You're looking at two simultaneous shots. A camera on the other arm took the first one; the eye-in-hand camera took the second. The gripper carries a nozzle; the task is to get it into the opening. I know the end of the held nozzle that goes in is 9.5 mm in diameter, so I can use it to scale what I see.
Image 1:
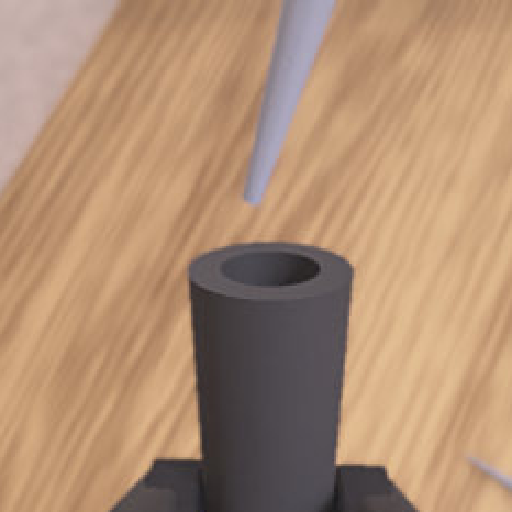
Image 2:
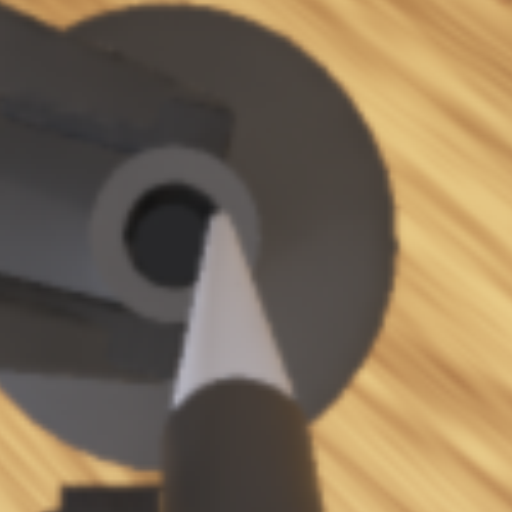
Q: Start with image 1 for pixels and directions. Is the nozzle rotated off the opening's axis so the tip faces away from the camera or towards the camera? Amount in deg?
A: 3° towards
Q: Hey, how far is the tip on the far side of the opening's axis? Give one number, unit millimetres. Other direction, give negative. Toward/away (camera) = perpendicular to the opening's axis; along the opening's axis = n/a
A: 4.0
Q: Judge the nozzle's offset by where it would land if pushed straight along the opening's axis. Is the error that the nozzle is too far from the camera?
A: Yes
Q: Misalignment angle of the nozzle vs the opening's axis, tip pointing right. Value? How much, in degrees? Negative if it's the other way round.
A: -18
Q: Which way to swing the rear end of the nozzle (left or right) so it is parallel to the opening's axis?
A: Left
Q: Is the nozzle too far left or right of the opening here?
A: left
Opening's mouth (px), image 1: (270, 268)
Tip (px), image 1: (250, 202)
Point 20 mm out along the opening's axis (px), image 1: (272, 20)
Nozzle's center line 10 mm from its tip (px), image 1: (283, 89)
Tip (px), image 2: (220, 223)
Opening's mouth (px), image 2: (175, 236)
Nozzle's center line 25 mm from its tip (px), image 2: (227, 312)
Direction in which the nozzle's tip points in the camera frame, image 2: [-0.04, -0.54, 0.84]
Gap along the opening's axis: 5.2 mm
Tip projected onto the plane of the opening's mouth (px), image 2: (218, 224)
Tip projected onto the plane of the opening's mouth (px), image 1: (251, 254)
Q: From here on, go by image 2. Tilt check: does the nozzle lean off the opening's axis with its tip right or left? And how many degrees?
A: 1° right
